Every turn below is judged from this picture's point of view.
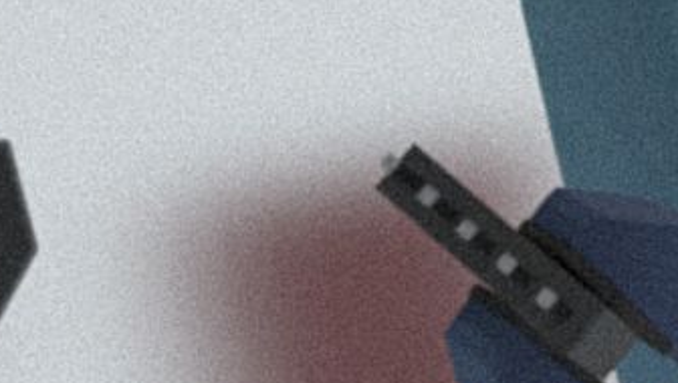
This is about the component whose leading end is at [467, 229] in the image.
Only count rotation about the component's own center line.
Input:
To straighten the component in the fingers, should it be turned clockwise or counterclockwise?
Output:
Counterclockwise

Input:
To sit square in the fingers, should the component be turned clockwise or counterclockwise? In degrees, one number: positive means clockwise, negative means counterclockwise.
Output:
-5

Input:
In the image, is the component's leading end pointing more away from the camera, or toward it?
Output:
Toward
